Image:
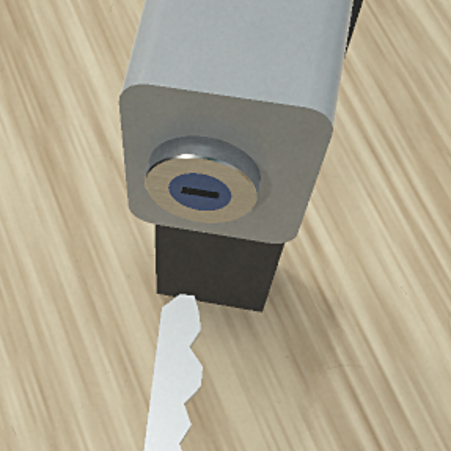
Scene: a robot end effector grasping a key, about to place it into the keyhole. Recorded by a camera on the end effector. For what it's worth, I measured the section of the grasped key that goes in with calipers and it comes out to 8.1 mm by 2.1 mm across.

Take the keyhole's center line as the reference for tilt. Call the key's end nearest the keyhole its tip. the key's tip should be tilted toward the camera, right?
yes

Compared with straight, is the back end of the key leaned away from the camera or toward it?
Toward the camera

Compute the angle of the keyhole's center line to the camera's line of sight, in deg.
57 degrees

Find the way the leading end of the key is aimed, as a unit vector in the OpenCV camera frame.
[0.12, -0.91, 0.39]

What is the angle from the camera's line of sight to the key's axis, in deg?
59 degrees

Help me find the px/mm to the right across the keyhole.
4.5

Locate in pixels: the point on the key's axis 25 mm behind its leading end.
(172, 432)

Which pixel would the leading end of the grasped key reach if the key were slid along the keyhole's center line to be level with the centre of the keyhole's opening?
(222, 126)

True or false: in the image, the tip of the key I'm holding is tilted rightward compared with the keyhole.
False

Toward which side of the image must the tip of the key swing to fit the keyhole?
Right

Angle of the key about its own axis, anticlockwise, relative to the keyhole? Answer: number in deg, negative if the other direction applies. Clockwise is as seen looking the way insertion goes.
-1

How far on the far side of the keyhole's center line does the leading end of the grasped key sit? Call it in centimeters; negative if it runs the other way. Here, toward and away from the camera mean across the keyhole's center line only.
-2.32

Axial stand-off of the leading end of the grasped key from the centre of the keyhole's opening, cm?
3.61 cm

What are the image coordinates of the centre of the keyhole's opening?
(199, 192)

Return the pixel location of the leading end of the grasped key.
(186, 298)
